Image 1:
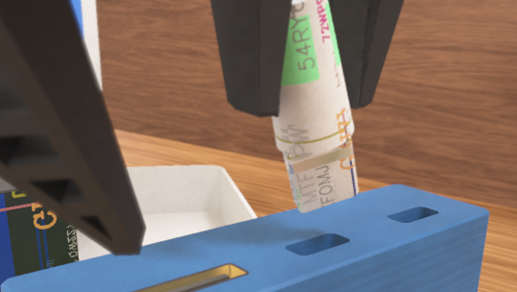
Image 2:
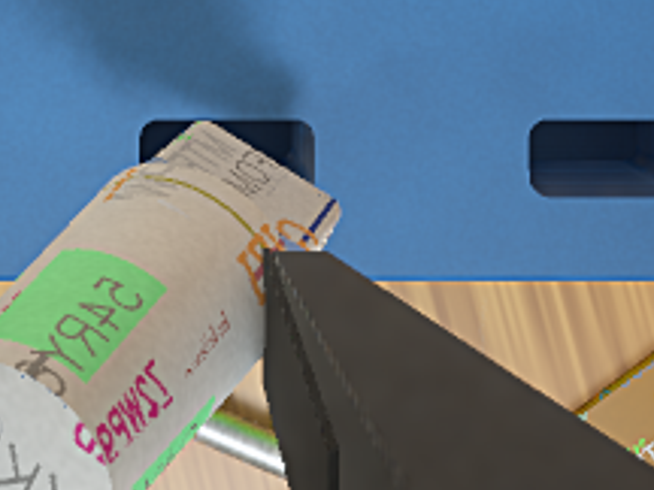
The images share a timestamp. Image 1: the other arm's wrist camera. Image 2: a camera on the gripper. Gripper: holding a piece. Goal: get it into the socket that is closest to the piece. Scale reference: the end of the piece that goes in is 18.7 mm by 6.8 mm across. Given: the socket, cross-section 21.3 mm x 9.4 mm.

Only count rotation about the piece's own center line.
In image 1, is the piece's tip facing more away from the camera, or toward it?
away
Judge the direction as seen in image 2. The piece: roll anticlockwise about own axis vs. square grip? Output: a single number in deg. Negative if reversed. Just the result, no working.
-25
